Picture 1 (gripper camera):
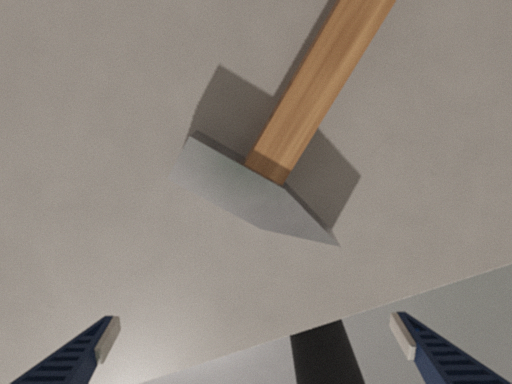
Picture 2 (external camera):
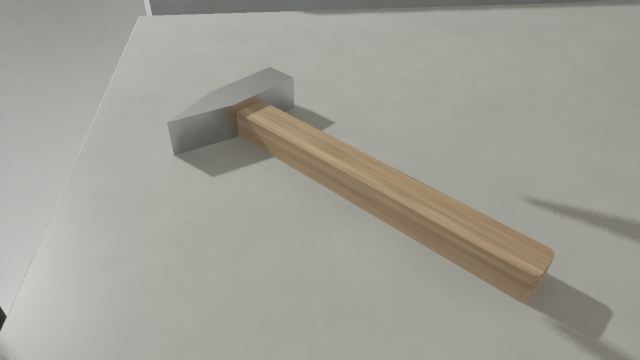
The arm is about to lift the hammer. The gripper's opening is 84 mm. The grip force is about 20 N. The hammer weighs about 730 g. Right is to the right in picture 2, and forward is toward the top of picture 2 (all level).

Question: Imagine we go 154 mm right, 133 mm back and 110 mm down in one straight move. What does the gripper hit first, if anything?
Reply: Nothing
